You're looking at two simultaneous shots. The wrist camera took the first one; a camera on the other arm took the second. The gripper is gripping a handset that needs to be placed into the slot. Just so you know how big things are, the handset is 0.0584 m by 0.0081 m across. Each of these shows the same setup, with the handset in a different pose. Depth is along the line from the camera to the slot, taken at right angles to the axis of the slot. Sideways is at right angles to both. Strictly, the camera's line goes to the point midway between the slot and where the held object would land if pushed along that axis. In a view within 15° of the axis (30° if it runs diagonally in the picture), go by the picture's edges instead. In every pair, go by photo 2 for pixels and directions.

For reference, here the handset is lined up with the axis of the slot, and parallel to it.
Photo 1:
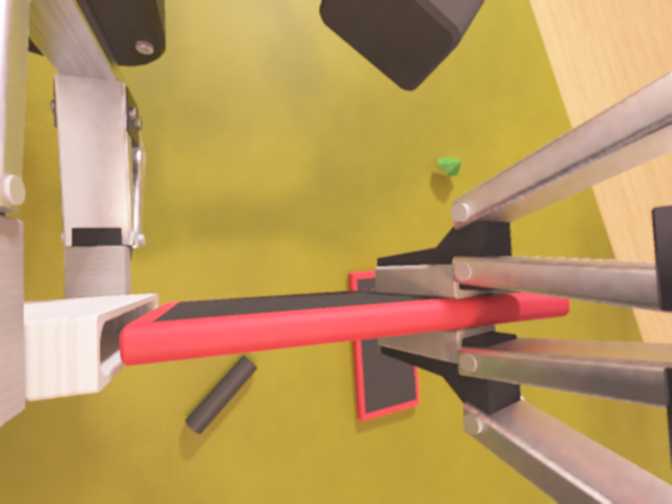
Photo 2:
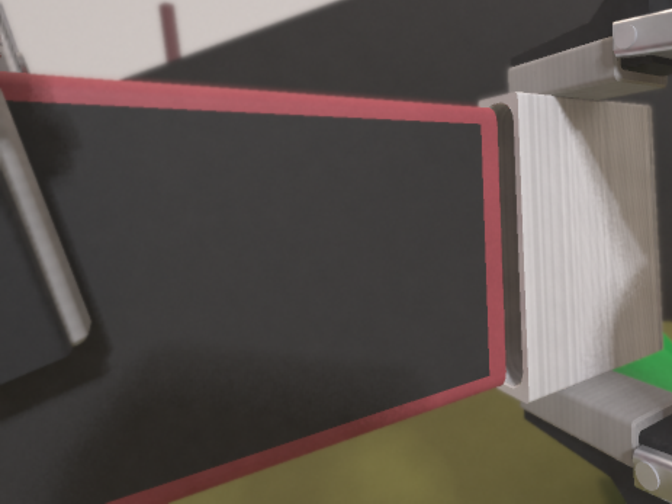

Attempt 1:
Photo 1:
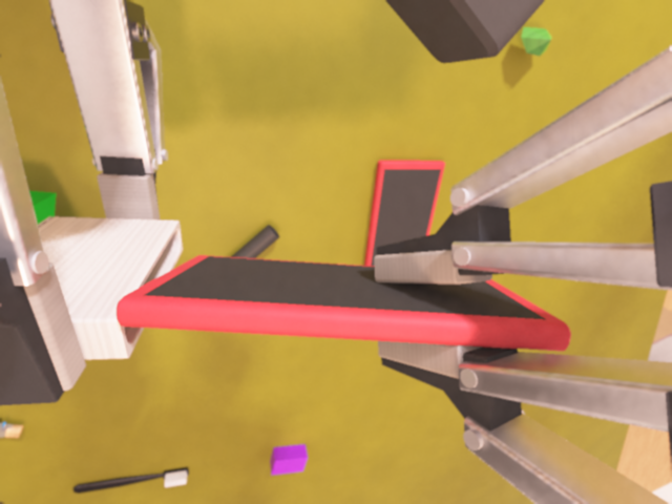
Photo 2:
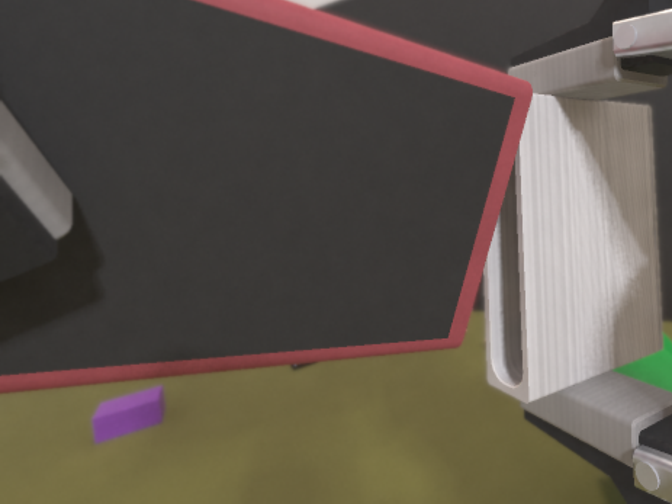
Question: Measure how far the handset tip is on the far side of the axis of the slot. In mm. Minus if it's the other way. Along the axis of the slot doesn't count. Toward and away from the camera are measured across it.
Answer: -2
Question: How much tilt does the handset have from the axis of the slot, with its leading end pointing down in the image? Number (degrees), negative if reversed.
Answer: +8

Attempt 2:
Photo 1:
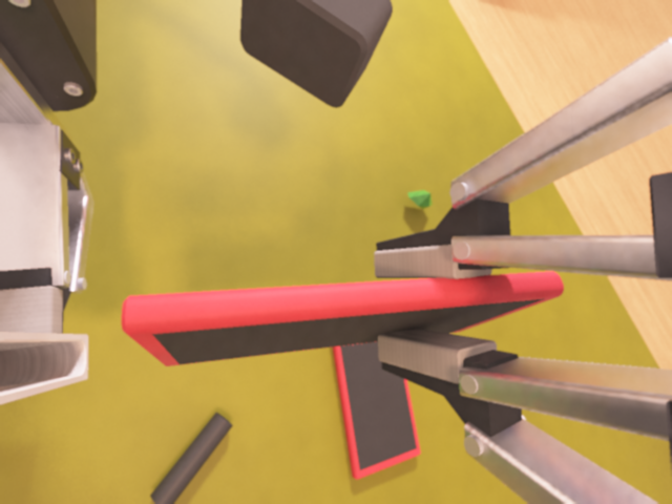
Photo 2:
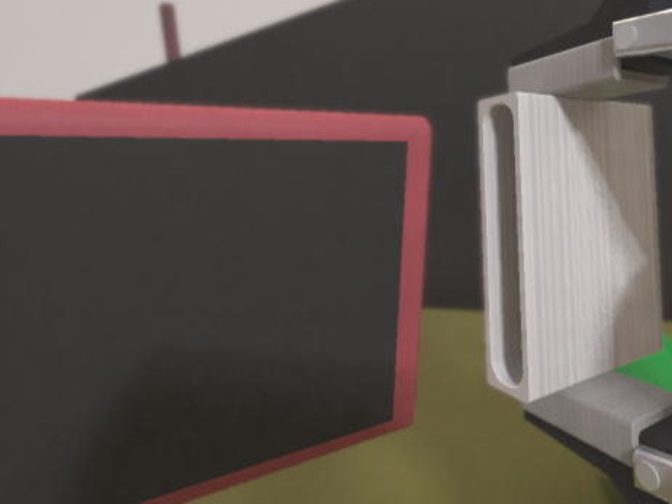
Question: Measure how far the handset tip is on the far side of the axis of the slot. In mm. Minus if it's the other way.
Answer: -1
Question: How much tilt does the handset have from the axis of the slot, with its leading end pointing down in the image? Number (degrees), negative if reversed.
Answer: 0

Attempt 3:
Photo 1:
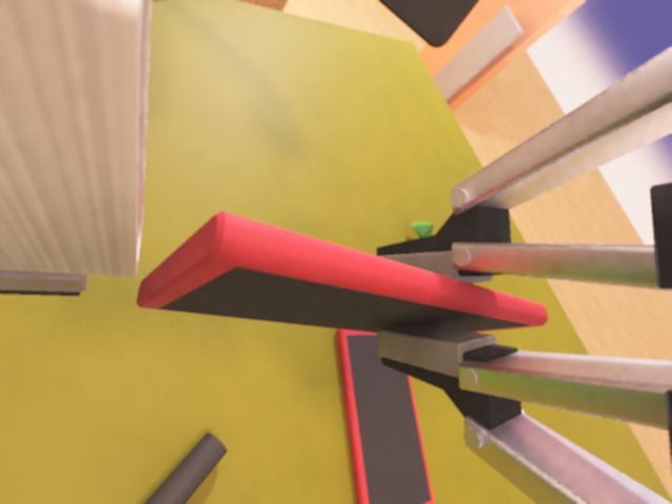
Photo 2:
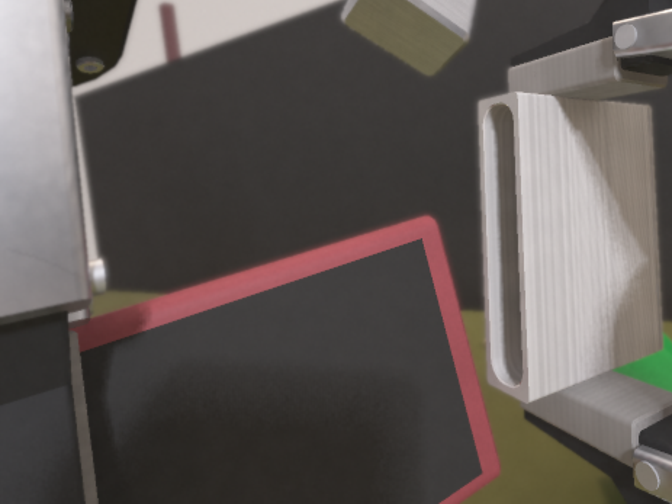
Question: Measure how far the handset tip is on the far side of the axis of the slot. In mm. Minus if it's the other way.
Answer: +14
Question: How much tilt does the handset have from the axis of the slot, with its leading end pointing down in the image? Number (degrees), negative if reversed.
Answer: -10

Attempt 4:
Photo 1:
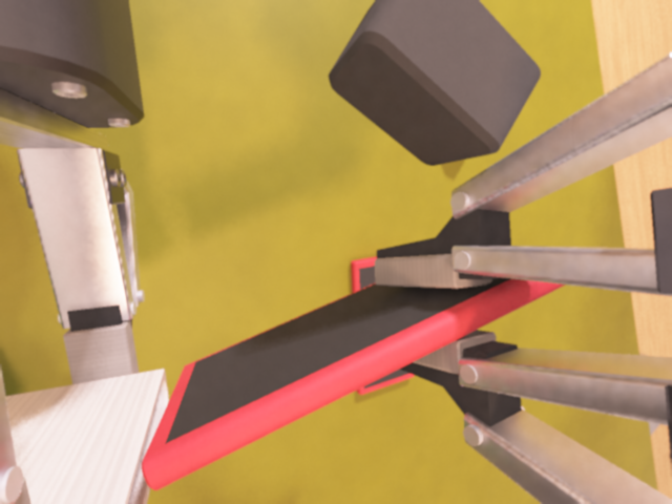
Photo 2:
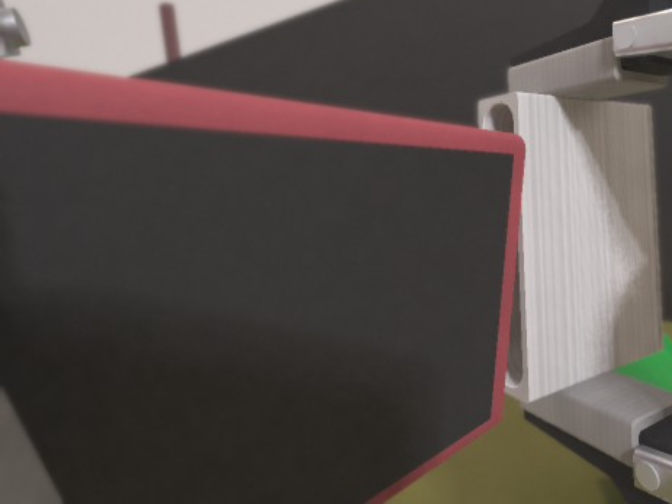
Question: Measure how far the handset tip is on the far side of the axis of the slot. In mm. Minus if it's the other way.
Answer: -4
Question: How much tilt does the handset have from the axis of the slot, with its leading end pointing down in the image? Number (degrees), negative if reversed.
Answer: -2

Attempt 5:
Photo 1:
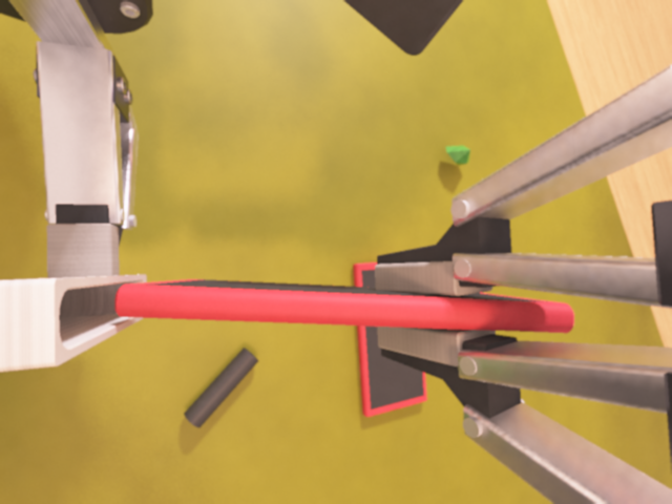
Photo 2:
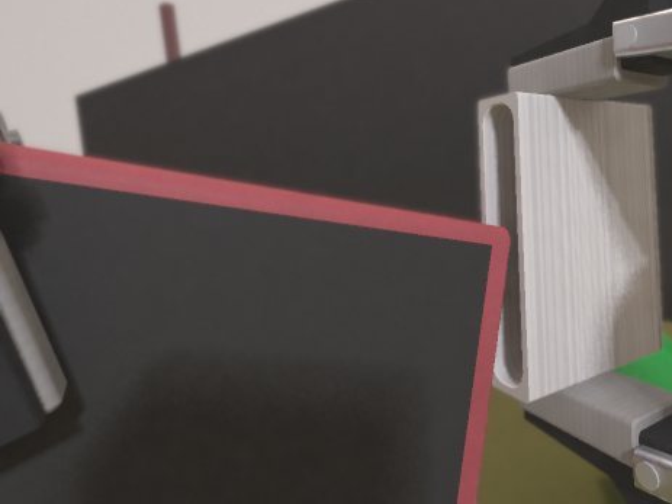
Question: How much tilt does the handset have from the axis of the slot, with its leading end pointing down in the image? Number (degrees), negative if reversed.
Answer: +13
